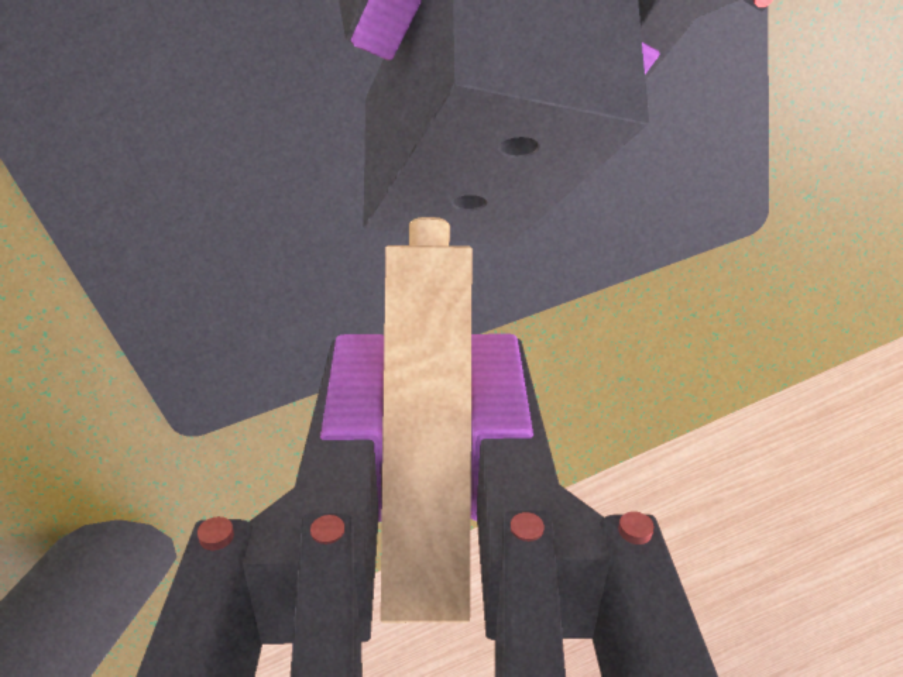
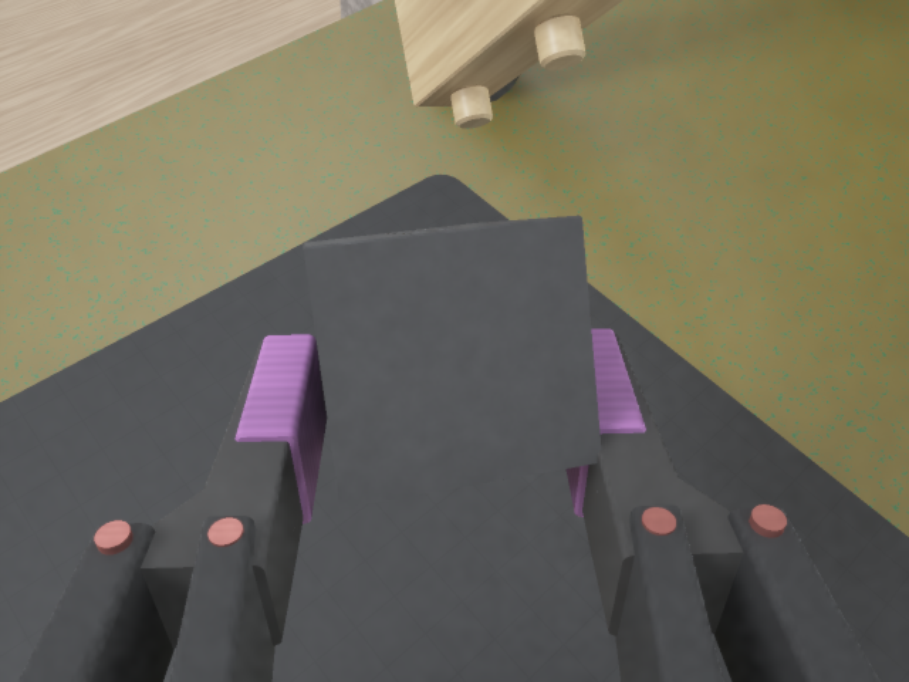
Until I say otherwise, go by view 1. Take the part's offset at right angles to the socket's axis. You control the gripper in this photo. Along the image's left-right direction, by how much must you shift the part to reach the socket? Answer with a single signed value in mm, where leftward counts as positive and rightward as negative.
-13.5 mm

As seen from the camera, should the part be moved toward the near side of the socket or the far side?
far

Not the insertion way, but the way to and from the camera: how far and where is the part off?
15.4 mm too close to the camera

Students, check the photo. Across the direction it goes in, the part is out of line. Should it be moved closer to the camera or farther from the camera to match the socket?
Farther

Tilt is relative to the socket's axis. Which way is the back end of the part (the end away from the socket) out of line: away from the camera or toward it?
Away from the camera

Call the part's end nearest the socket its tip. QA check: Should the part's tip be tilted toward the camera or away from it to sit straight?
The tip should be tilted 10° away from the camera.

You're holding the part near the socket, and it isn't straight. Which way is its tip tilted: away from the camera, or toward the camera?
toward
